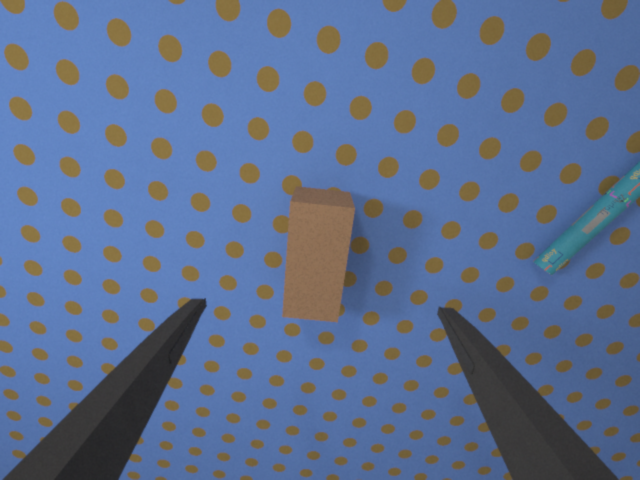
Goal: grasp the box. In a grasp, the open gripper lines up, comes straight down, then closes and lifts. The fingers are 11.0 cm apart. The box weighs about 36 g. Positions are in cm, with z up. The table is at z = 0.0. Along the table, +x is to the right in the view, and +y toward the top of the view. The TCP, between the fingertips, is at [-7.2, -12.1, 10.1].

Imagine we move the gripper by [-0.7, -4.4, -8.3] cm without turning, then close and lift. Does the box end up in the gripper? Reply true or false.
true

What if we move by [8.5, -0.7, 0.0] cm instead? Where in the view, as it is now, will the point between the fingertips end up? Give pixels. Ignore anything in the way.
[498, 319]

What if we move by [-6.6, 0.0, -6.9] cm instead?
[226, 246]

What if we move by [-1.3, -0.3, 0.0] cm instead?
[295, 311]

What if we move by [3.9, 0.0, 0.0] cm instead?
[404, 306]
